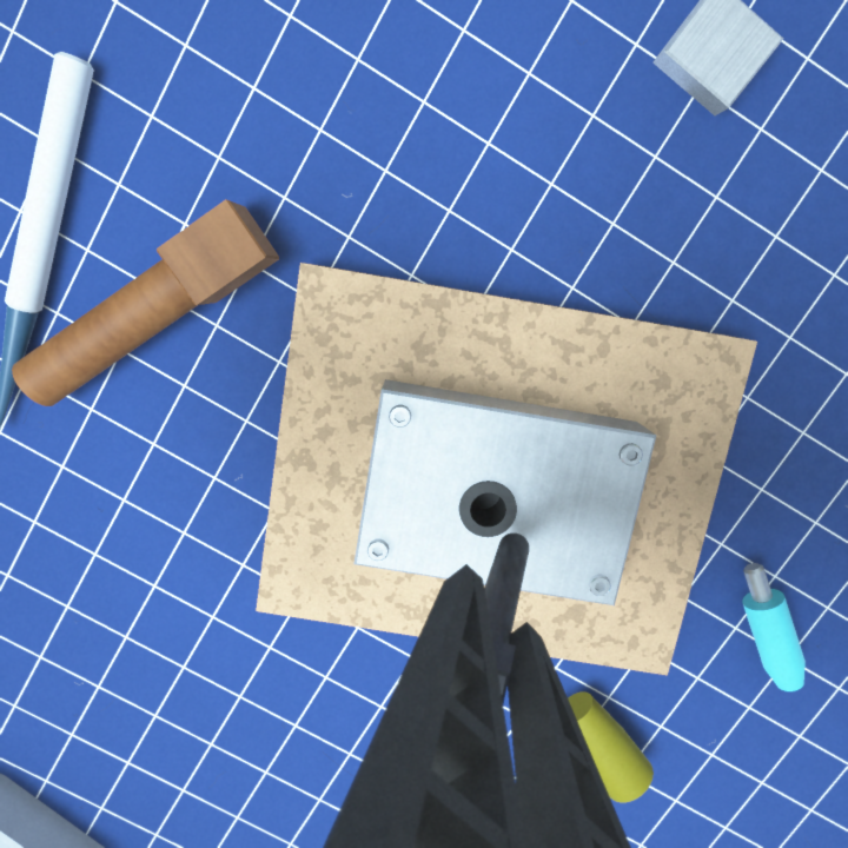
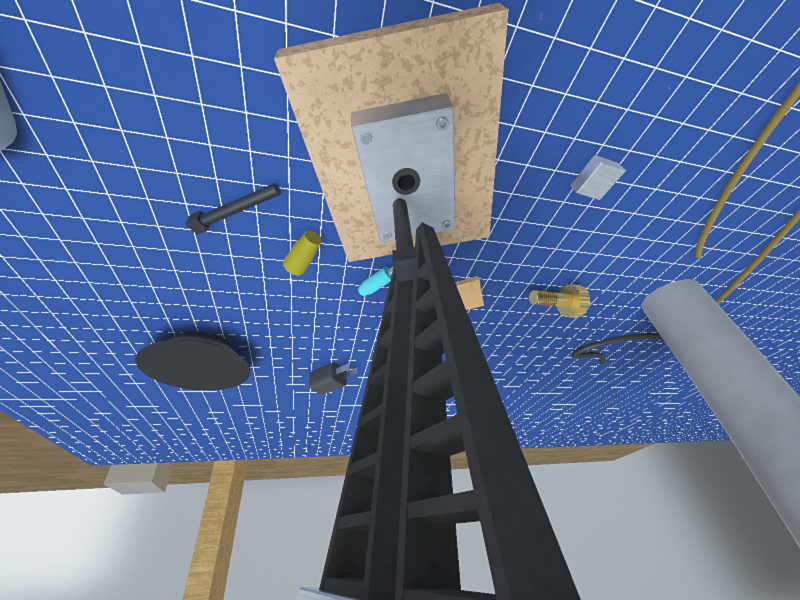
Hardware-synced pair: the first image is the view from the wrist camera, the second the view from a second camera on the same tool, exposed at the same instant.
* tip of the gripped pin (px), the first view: (514, 547)
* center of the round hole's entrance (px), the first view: (488, 510)
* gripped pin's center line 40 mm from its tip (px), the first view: (492, 627)
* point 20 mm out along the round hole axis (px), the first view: (496, 540)
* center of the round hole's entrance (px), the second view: (406, 182)
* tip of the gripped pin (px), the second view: (399, 205)
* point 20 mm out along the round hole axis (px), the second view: (411, 205)
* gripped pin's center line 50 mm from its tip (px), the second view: (405, 255)
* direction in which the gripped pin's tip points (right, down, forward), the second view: [-0.05, -0.61, 0.79]
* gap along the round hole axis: 9 mm
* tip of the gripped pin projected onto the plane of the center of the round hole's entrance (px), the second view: (398, 195)
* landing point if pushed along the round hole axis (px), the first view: (509, 534)
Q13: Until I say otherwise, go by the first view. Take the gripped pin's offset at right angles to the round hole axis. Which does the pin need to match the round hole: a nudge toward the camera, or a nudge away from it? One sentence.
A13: It needs a nudge toward the camera.
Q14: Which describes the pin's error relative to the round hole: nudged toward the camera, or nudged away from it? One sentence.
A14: It's nudged away from the camera.
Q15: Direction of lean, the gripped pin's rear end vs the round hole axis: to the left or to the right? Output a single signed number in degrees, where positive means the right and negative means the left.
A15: -12
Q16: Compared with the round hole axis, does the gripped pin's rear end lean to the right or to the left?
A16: left
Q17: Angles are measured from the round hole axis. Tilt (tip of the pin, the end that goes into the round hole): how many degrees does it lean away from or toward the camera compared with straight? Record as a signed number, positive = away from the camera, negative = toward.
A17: 5°
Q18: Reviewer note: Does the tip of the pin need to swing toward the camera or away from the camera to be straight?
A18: The tip needs to swing 5° toward the camera.
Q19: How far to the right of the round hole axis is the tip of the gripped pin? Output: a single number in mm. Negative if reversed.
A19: +3
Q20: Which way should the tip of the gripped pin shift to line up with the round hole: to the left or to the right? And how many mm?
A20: left, 3 mm
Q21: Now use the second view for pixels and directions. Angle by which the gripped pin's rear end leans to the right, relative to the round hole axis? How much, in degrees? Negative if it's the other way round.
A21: -1
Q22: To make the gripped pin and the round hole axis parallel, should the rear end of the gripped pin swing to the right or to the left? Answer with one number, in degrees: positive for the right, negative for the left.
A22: +1
